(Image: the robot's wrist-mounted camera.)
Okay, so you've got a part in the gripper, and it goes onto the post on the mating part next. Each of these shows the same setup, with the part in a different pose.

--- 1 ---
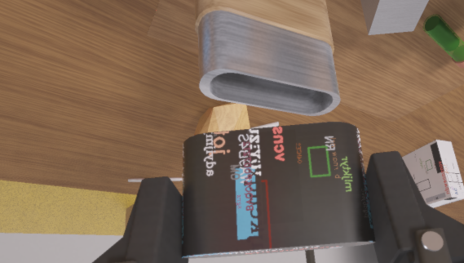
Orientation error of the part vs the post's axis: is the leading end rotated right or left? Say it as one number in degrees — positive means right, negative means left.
1
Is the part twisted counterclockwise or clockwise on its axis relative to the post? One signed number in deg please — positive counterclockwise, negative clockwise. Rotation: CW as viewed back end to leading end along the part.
29
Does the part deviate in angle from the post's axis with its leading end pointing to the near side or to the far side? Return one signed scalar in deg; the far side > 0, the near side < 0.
-2
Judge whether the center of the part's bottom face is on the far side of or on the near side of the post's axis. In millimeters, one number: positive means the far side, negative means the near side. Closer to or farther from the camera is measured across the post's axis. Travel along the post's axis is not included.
1

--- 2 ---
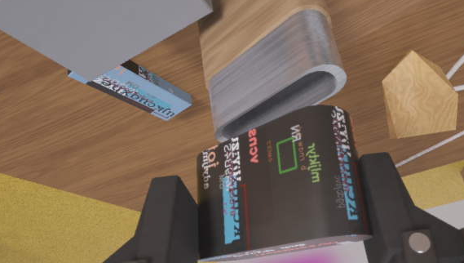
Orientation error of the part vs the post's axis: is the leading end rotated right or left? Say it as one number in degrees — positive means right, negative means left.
6
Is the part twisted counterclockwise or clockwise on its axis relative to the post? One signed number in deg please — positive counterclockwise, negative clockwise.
-1
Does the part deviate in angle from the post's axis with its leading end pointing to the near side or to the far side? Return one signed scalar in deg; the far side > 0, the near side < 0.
-3
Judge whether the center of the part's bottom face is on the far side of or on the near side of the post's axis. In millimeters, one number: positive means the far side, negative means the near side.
3

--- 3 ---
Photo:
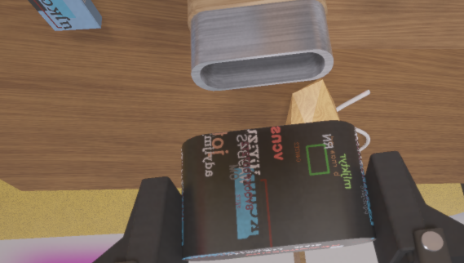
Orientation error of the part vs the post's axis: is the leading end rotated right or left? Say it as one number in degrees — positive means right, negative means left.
0
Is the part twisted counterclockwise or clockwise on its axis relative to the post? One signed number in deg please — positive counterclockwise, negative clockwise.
0
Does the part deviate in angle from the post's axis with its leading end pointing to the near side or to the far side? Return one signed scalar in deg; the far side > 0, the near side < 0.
0
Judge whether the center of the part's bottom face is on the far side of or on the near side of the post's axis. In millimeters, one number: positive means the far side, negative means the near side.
0

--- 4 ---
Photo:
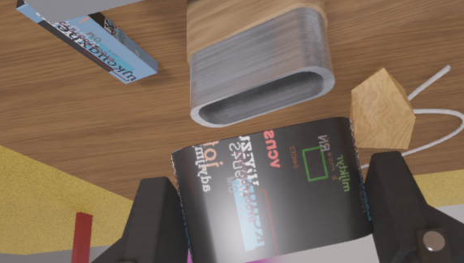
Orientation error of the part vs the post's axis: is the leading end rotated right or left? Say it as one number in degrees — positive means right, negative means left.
-7
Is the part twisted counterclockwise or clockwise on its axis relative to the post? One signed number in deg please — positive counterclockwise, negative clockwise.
-21
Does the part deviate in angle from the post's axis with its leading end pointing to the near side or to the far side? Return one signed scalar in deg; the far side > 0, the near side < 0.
-16
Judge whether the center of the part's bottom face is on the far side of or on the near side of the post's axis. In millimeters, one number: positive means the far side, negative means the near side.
0

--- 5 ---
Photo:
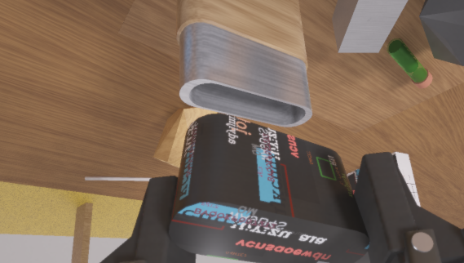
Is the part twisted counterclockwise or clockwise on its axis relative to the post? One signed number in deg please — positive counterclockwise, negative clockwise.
5
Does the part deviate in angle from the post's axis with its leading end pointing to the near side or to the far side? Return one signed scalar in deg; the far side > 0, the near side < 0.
26
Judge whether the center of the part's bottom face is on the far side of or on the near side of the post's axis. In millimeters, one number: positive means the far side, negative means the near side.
2

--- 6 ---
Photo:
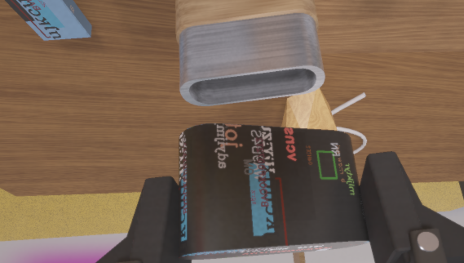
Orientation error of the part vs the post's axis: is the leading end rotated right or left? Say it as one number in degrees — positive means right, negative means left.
1
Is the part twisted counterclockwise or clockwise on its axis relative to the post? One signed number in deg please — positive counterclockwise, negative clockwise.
-20
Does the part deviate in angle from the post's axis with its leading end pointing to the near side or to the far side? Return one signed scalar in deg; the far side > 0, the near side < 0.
1
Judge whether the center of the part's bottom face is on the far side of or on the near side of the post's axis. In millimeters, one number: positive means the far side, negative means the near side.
0

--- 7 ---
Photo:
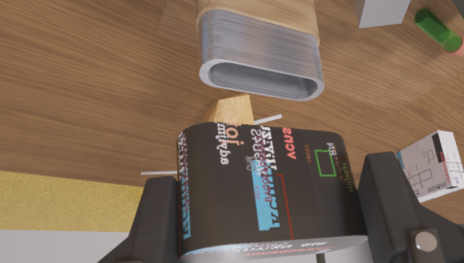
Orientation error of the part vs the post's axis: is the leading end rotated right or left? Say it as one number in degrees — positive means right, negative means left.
-3
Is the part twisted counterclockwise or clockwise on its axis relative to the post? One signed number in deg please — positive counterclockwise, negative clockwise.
2
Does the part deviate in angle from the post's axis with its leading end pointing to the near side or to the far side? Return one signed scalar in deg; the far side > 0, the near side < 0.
6
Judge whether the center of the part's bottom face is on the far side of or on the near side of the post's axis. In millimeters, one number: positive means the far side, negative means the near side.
-9

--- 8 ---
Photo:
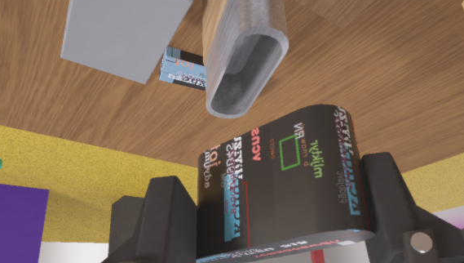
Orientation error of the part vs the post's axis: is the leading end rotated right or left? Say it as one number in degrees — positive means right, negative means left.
1
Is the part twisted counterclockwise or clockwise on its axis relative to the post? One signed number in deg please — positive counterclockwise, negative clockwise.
-30
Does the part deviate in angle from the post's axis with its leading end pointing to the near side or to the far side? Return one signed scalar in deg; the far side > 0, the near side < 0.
2
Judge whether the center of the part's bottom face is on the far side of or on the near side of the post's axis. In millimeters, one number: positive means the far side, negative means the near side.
1
